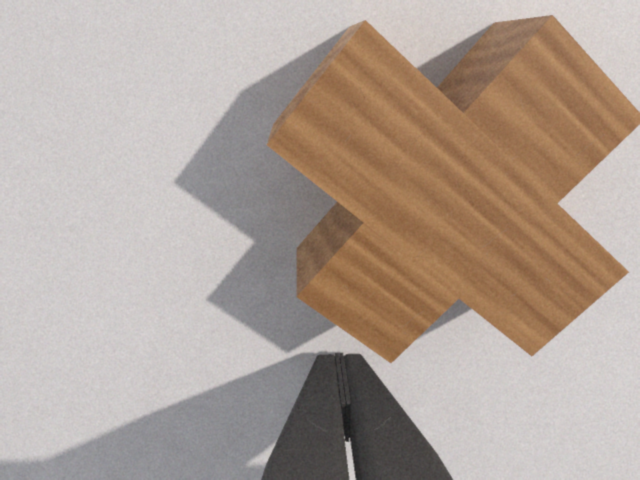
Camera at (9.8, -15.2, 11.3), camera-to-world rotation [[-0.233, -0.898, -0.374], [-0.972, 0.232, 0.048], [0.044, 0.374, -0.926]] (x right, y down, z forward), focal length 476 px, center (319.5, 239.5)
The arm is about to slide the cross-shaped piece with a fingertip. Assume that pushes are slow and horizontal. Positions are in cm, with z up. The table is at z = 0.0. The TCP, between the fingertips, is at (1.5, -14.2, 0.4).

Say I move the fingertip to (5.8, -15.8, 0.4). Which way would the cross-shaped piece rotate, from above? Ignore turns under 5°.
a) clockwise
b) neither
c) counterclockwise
a

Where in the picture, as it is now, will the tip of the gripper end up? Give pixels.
(363, 213)

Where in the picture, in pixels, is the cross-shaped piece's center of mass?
(442, 194)
